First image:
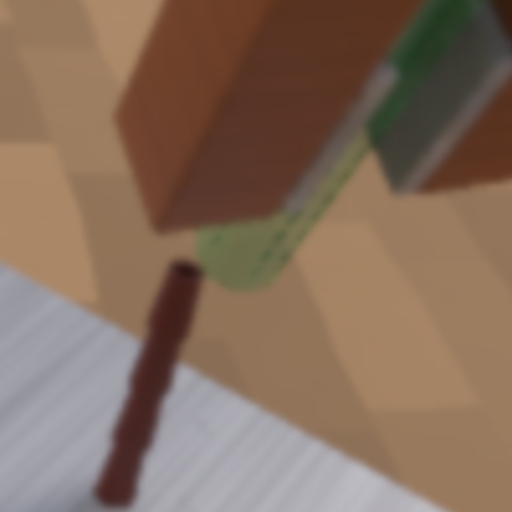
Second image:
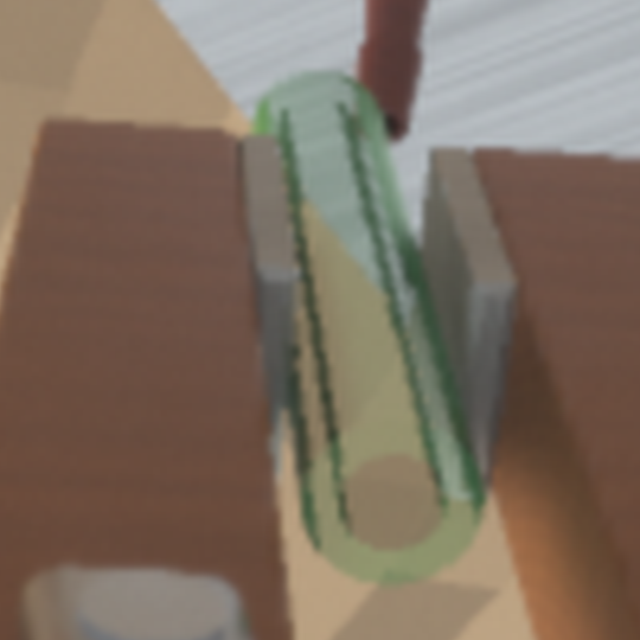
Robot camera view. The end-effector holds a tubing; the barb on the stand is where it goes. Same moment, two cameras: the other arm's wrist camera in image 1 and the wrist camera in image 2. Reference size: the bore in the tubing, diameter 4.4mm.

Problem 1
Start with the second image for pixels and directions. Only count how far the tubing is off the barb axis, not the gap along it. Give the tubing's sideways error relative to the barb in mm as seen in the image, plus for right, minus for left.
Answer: -4 mm
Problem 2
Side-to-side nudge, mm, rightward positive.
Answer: 4 mm
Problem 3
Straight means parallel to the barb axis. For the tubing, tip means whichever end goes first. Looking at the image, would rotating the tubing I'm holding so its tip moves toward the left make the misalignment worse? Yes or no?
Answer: Yes
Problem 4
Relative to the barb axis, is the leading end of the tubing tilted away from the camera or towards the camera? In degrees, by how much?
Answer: Away, 24°
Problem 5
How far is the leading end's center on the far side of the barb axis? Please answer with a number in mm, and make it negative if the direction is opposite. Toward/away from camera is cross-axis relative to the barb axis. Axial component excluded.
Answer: -1
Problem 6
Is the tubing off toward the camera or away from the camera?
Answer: toward the camera
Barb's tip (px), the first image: (186, 269)
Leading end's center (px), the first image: (236, 253)
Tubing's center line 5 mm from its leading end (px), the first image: (256, 225)
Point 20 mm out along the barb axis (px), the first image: (251, 68)
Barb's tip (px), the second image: (382, 126)
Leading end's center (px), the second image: (316, 130)
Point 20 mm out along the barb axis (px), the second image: (352, 380)
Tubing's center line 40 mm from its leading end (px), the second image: (378, 432)
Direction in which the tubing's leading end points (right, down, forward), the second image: [0.00, -0.35, 0.94]
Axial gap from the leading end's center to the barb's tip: 2 mm
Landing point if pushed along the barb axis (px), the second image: (320, 105)
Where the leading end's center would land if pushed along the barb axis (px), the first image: (229, 274)
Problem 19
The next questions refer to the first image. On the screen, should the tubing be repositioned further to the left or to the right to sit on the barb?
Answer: It should be repositioned further to the left.
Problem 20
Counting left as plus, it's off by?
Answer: -4 mm
